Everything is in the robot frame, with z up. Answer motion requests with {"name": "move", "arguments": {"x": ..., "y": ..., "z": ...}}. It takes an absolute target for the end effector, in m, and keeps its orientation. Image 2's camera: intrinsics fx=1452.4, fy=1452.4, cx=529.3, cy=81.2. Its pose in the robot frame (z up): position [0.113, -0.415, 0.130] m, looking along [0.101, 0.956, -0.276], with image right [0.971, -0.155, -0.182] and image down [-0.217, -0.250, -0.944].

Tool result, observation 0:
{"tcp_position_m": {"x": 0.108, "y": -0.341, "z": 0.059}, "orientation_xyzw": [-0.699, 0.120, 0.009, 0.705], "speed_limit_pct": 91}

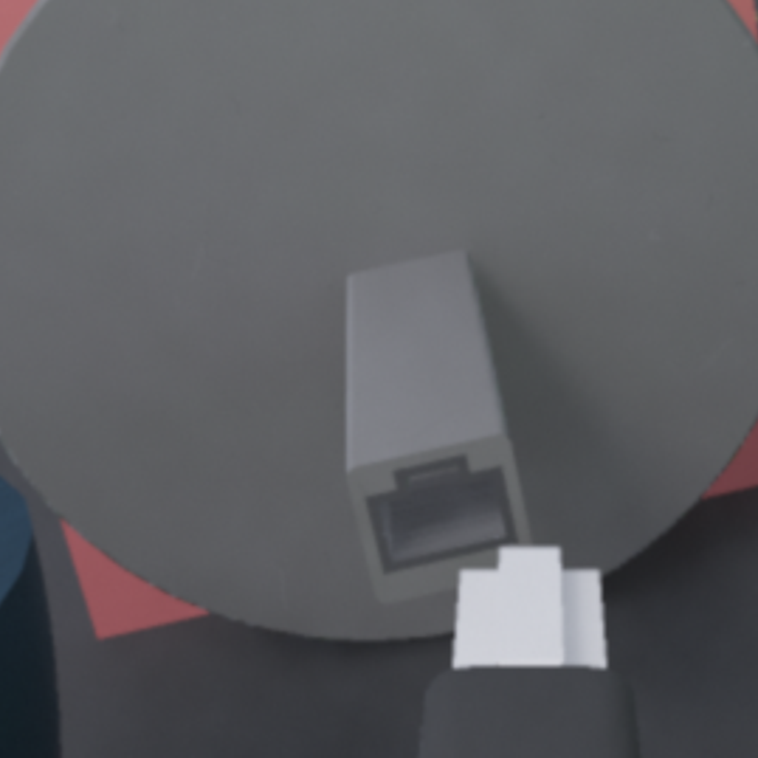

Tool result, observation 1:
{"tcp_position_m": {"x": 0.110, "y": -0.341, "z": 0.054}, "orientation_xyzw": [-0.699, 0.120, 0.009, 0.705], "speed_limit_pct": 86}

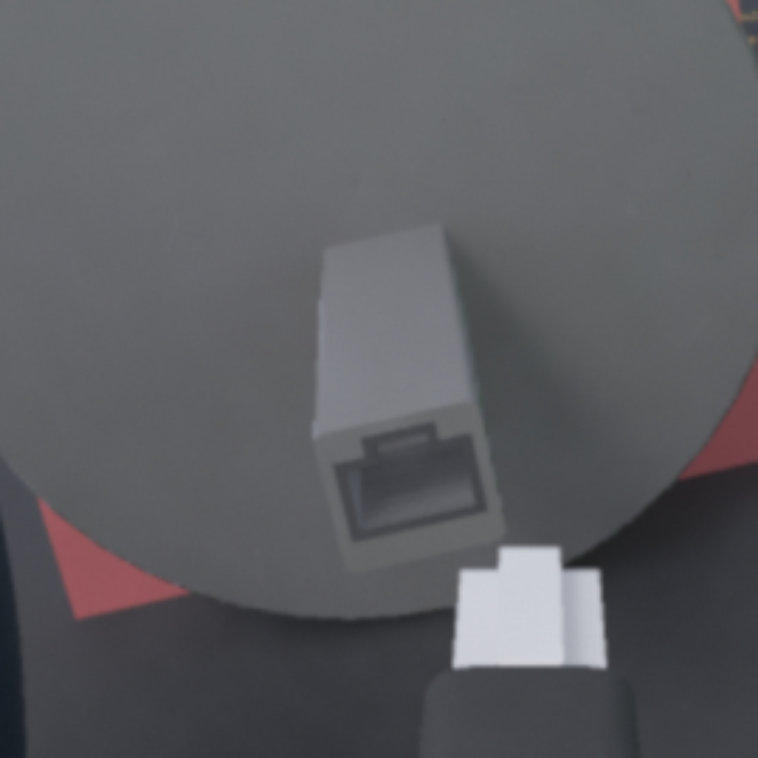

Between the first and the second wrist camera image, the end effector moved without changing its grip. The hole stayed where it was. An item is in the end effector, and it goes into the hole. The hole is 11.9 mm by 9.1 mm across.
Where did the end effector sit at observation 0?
{"x": 0.108, "y": -0.341, "z": 0.059}
